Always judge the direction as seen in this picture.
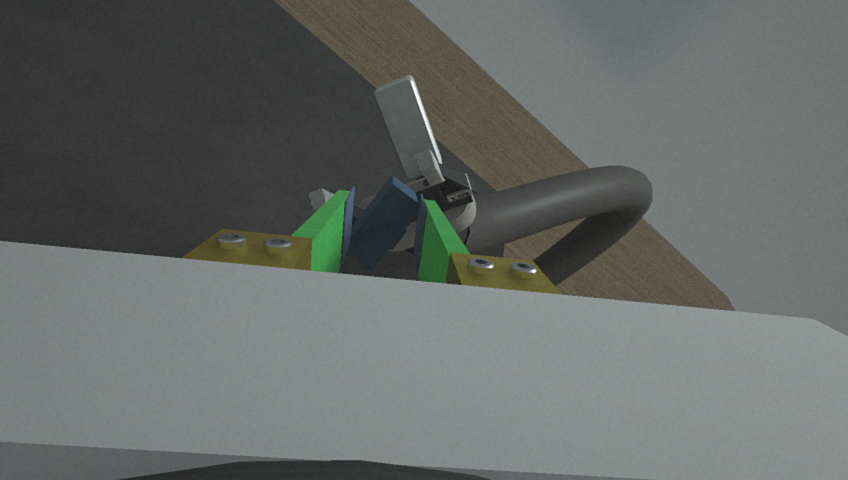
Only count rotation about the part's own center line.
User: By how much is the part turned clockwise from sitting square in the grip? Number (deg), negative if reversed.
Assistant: 31
